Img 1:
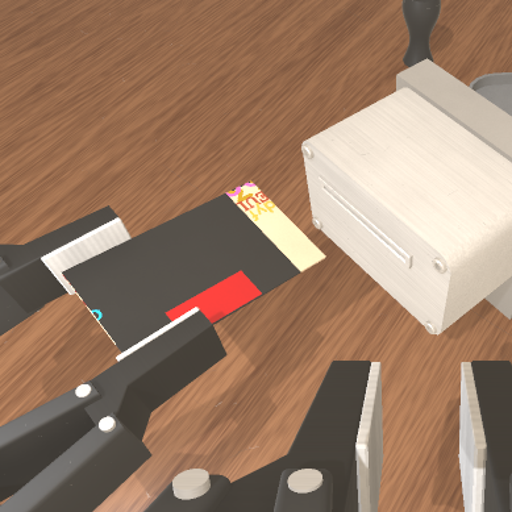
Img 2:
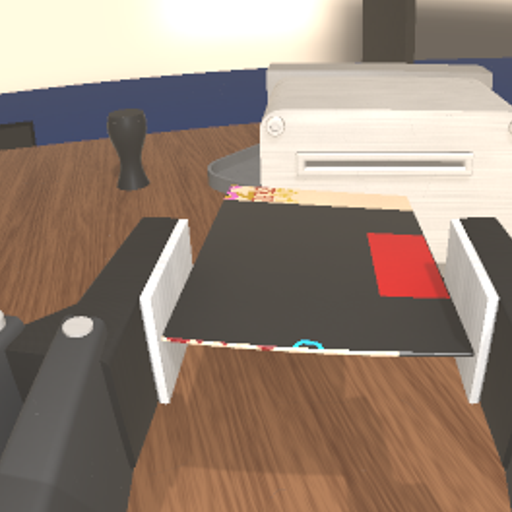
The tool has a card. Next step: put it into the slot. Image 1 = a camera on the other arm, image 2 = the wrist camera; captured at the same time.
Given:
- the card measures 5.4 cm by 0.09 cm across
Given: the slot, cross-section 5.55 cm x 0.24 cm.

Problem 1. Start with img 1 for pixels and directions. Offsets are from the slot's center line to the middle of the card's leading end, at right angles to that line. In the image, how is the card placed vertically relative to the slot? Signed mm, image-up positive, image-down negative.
+18.2 mm
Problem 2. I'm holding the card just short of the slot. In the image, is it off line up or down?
up
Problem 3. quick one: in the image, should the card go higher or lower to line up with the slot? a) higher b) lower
b
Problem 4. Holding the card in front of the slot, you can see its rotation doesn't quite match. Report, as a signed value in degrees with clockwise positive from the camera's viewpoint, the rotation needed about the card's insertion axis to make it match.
-3.7 degrees
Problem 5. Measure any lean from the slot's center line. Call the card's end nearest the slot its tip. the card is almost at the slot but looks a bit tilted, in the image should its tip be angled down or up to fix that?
its tip should be angled up.
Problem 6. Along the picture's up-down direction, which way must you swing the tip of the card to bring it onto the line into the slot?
Upward
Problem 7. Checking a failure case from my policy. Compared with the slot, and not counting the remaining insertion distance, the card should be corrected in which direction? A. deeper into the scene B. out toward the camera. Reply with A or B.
B
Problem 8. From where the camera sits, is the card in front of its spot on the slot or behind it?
behind
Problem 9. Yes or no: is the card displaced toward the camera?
No
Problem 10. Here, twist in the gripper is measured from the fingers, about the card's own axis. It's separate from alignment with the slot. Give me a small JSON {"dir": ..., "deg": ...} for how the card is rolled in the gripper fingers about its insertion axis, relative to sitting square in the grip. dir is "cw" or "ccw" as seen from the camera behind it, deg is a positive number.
{"dir": "cw", "deg": 3.7}
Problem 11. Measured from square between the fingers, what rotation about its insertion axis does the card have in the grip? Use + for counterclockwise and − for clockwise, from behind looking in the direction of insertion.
-3.7°
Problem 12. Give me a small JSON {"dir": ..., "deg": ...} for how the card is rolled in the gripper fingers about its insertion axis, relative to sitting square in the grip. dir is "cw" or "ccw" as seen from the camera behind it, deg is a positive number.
{"dir": "cw", "deg": 3.7}
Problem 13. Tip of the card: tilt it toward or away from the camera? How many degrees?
Toward, 3.3°
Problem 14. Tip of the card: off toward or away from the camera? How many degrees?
Away, 3.3°
